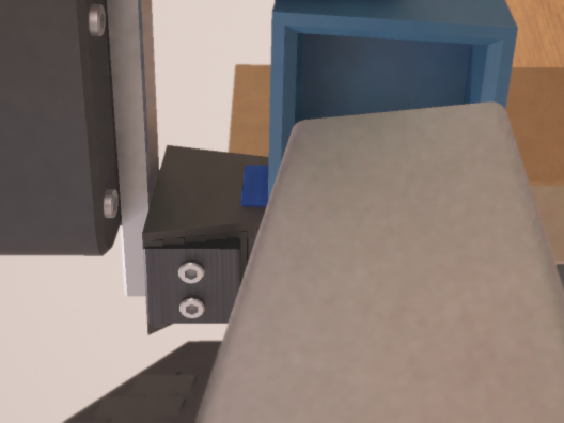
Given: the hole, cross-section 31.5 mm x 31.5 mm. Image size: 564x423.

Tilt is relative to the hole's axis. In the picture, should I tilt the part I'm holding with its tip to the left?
Yes

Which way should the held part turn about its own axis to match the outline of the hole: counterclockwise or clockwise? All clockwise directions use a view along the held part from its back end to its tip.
clockwise

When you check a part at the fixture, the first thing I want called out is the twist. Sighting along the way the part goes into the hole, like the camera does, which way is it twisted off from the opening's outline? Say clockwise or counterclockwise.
counterclockwise

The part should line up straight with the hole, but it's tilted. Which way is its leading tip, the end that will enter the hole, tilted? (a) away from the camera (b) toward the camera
a

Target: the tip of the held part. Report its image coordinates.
[408, 208]

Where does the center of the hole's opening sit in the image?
[386, 129]

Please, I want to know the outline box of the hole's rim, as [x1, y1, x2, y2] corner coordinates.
[291, 37, 489, 211]

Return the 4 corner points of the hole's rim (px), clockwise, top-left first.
[296, 37], [489, 49], [466, 211], [291, 202]

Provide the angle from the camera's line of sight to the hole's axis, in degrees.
27.6°

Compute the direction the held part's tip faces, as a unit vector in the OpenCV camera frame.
[0.02, -0.35, 0.94]

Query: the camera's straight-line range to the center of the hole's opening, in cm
14.3 cm

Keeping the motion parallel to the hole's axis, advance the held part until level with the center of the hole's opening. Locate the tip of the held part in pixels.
[401, 127]

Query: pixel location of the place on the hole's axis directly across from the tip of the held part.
[390, 210]
